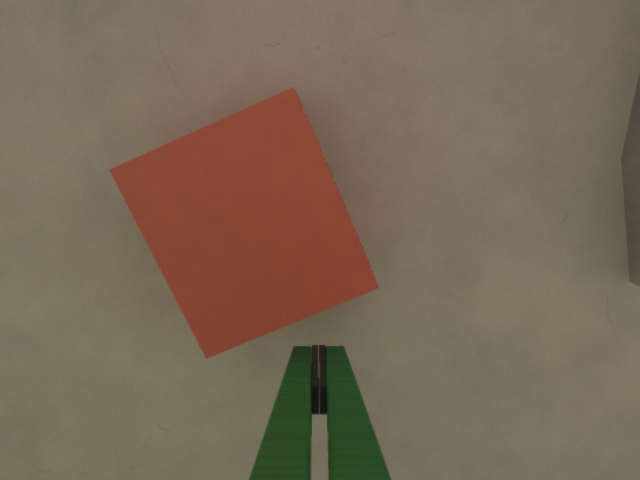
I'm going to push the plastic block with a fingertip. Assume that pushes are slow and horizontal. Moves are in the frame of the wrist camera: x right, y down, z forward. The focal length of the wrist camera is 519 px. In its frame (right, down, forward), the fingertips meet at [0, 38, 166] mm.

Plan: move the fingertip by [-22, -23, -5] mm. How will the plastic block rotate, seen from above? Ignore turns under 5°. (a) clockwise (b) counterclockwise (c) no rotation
a

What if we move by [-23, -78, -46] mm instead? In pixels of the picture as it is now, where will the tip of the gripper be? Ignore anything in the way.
[217, 67]
